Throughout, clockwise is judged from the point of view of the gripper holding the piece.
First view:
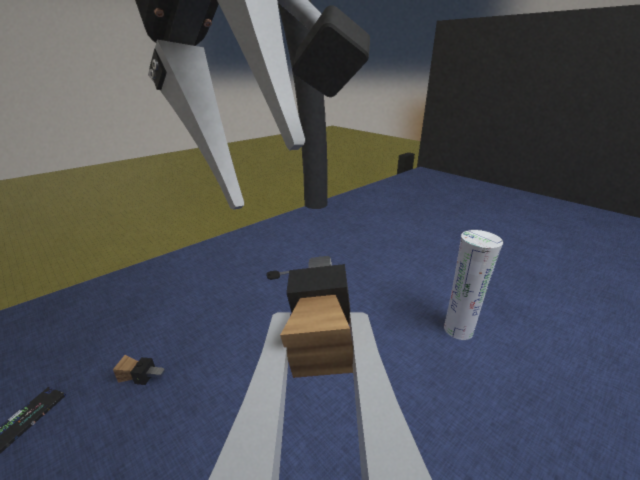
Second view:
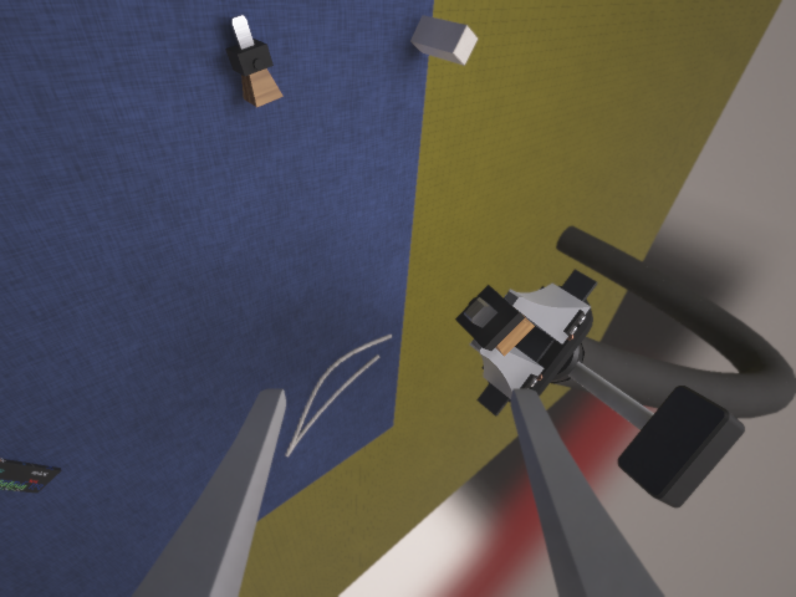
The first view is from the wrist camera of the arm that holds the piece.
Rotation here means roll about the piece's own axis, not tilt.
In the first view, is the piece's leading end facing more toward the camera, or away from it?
away

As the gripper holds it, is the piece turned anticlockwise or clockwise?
anticlockwise

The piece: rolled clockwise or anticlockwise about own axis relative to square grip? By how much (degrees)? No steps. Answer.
anticlockwise, 8 degrees
